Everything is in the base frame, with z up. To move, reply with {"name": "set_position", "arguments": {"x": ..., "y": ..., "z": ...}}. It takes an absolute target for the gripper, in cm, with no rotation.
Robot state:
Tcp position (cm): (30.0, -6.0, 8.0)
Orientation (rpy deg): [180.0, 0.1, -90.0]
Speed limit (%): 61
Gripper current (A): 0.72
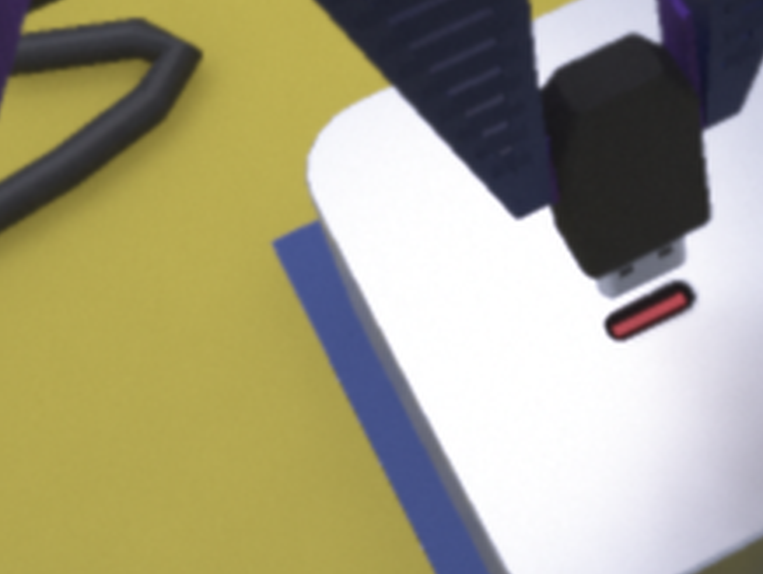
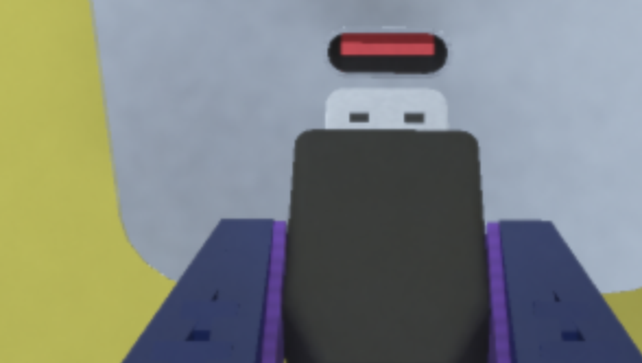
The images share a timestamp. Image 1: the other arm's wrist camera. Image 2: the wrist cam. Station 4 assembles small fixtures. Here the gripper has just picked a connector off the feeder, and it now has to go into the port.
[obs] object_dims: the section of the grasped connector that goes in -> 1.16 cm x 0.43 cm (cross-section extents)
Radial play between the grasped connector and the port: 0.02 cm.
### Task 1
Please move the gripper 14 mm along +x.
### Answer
{"name": "set_position", "arguments": {"x": 31.4, "y": -6.0, "z": 8.0}}

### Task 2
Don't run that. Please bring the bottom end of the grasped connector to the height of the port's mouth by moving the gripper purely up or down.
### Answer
{"name": "set_position", "arguments": {"x": 30.0, "y": -6.0, "z": 7.0}}
